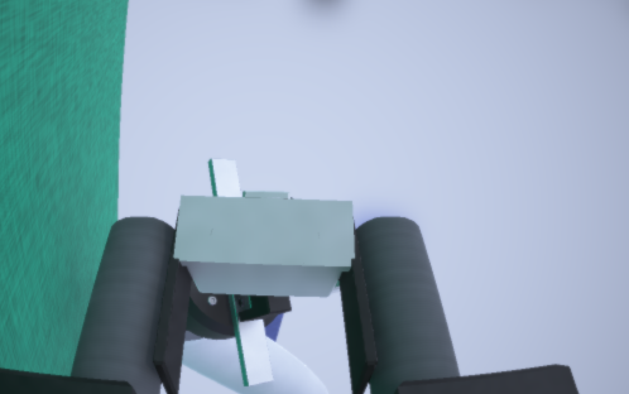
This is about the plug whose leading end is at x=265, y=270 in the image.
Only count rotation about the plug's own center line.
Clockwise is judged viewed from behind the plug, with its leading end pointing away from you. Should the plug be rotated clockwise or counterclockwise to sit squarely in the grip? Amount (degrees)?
counterclockwise, 2°

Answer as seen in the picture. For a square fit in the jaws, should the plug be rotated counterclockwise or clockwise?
counterclockwise

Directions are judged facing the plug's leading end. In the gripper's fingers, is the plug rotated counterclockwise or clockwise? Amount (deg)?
counterclockwise, 2°
